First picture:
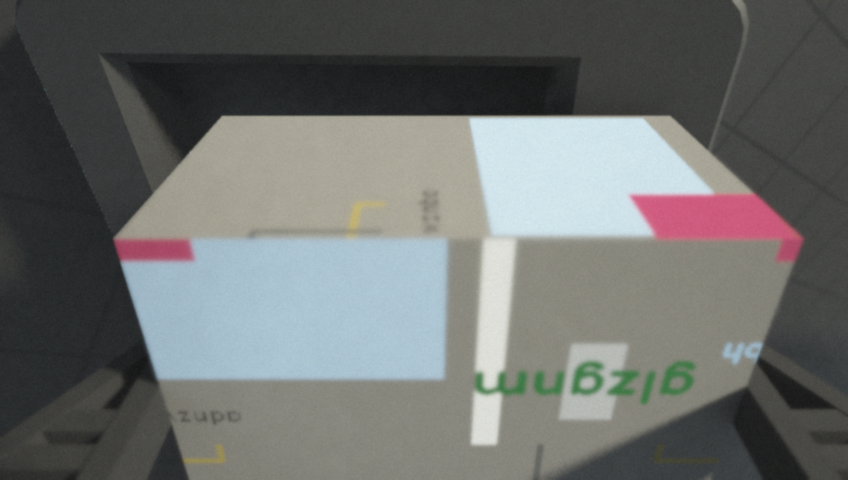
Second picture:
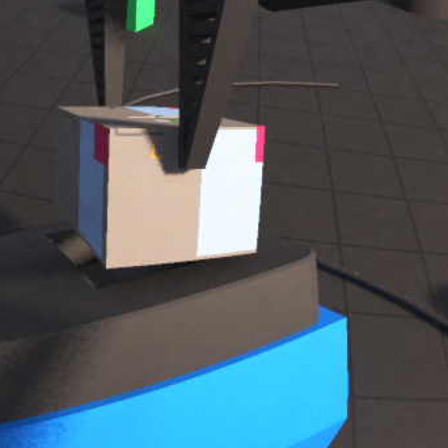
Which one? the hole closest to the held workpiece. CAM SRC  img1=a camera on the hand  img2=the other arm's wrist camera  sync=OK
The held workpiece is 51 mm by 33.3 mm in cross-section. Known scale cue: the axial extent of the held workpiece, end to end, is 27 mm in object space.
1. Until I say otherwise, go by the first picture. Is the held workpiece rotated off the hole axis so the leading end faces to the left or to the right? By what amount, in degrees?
left, 3 deg
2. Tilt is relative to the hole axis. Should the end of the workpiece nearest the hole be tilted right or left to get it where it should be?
right
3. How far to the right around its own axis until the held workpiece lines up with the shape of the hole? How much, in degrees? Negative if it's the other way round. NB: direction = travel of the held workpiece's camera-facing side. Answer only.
-1
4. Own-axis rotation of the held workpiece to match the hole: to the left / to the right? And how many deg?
left, 1 deg
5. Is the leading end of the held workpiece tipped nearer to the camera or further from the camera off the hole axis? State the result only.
further
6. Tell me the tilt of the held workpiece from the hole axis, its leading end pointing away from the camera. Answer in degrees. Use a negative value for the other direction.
10
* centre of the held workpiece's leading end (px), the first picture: (443, 241)
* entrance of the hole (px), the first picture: (349, 194)
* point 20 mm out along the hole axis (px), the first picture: (315, 297)
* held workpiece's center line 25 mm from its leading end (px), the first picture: (451, 381)
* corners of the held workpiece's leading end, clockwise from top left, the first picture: (222, 116), (670, 116), (620, 341), (263, 341)
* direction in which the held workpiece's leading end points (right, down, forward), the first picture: [0.00, -0.51, 0.86]
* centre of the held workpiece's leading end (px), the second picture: (142, 226)
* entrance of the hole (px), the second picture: (135, 241)
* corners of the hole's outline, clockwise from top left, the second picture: (51, 234), (158, 211), (242, 246), (101, 284)
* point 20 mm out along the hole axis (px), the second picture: (124, 169)
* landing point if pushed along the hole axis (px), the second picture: (146, 254)
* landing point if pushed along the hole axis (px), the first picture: (447, 208)
